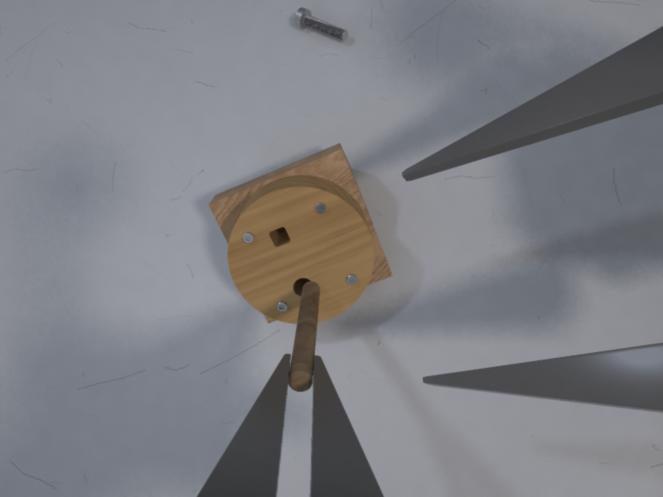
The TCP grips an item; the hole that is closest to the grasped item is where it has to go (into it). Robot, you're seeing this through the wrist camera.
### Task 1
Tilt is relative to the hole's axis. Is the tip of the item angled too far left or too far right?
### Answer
Too far right

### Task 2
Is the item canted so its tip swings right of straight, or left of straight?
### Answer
Right

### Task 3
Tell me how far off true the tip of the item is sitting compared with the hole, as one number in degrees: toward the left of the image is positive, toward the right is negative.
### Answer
-2°

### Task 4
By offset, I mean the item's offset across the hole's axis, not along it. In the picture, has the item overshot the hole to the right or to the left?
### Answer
It has overshot to the right.

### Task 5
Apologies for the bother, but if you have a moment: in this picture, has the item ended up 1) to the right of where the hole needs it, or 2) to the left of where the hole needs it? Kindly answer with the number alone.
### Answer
1
